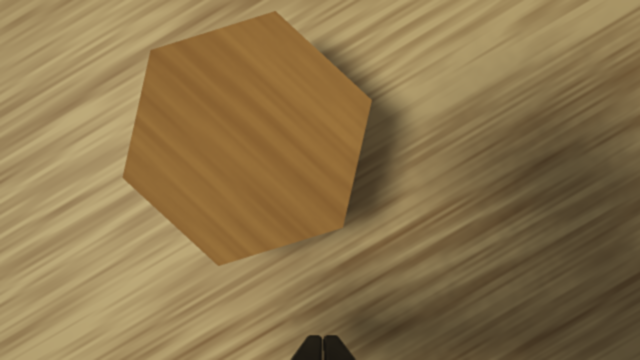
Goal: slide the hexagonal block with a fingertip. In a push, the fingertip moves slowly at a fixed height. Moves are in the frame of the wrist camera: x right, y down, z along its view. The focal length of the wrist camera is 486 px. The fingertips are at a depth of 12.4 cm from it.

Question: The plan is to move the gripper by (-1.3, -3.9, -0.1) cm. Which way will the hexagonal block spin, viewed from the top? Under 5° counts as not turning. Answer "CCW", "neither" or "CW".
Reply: neither
